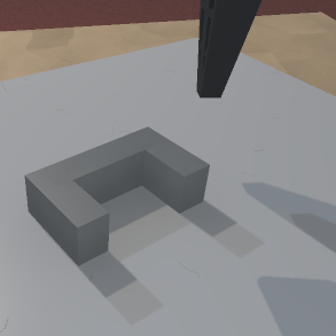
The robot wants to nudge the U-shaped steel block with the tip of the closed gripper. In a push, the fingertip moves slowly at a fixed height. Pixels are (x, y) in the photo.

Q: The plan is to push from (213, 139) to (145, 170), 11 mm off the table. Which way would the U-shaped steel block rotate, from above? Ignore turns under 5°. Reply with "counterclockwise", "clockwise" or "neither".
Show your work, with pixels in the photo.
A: In the photo, it goes mostly left.
The center of mass is at (111, 184).
The push's line passes through the center of mass.
Pushing left, through the center of mass, slides it with almost no turn.
Answer: neither
